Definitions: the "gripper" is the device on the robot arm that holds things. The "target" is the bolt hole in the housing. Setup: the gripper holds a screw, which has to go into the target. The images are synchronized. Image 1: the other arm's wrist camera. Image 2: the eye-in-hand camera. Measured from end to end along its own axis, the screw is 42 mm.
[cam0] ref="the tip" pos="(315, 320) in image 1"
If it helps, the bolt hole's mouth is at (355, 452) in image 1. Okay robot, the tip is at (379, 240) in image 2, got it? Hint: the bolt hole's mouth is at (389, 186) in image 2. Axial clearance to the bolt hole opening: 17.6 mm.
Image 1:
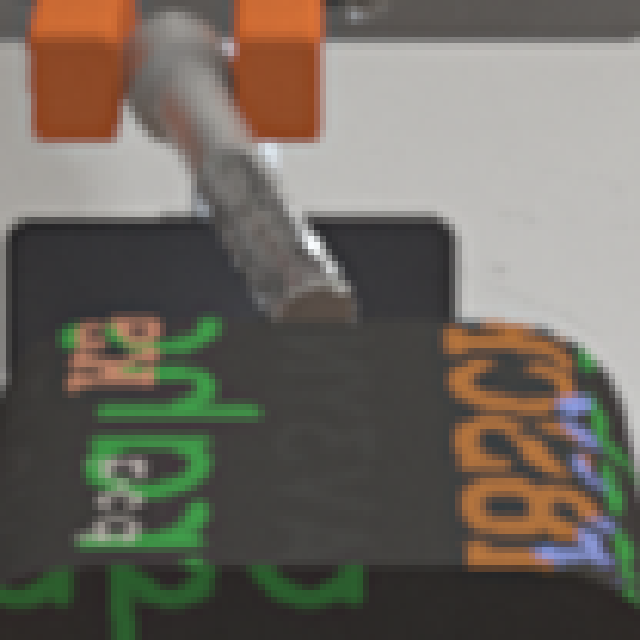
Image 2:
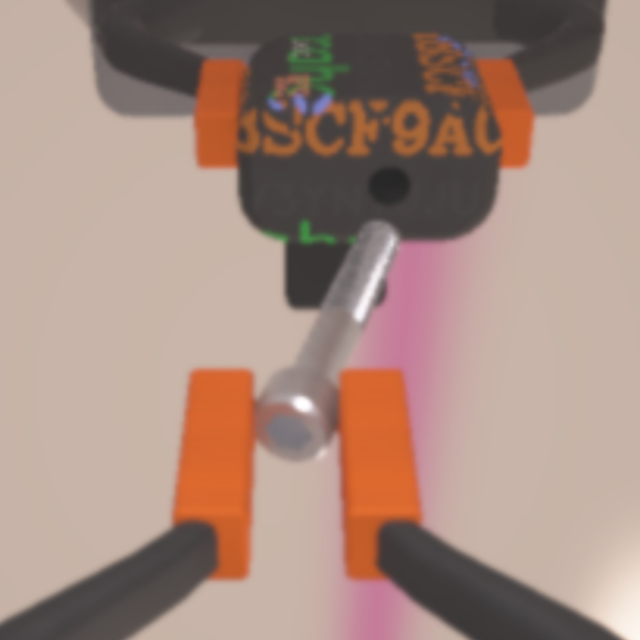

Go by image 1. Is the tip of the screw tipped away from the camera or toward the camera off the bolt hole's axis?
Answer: away
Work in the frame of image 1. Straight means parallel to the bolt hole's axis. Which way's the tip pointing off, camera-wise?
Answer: Away from the camera.
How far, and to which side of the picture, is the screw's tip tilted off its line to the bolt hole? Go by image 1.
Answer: 17° to the right
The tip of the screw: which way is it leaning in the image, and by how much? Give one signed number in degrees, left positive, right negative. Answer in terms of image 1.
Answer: -17°
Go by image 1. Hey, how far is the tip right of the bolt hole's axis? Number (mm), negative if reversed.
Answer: -2.5
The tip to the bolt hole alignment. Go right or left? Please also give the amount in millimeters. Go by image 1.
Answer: right, 2.5 mm
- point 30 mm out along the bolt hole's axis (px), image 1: (348, 227)
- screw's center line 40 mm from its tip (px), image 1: (173, 73)
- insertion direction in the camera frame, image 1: [0.00, 0.56, -0.83]
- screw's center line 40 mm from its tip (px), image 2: (293, 421)
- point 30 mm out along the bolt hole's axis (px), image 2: (404, 292)
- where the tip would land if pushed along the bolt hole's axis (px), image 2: (372, 181)
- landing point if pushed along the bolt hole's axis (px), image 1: (315, 461)
